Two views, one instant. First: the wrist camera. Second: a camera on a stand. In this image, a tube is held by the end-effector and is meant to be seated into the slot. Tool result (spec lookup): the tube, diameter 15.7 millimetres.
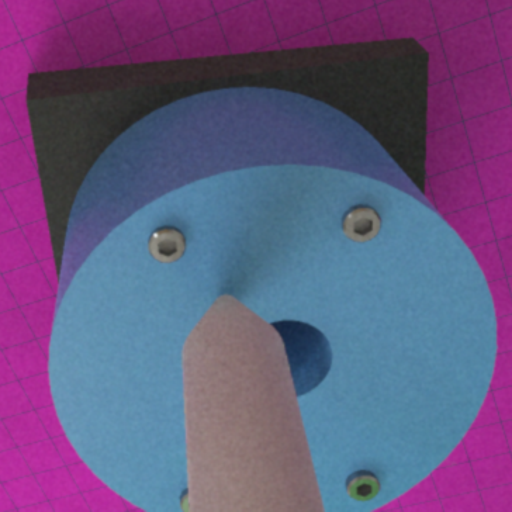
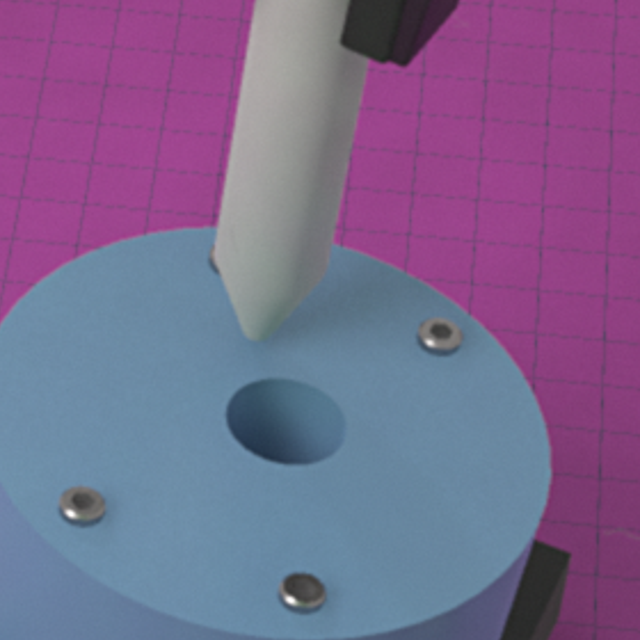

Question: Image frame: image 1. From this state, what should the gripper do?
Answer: Swing the tube's rear end 2° to the right, pivoting on its tip. Shift the tube 7.3 mm to the right and 14.9 mm further from the camera. Then slide it straight in.
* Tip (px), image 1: (225, 304)
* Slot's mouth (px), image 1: (284, 360)
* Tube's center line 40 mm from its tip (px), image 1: (251, 485)
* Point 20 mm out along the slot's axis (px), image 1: (309, 439)
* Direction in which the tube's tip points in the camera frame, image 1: [0.04, -0.40, 0.91]
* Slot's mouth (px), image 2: (286, 421)
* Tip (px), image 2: (257, 331)
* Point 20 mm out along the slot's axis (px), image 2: (313, 316)
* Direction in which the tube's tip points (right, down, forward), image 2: [-0.02, 0.64, 0.77]
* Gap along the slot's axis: 1.2 mm
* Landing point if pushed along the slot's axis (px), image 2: (255, 337)
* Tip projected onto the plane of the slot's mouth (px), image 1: (224, 300)

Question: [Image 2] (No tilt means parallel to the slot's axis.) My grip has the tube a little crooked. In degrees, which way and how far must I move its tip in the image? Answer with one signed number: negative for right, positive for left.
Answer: 2°

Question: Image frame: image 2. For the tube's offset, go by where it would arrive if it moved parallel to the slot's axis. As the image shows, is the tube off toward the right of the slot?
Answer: No

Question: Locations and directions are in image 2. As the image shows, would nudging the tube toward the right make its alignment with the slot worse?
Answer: No
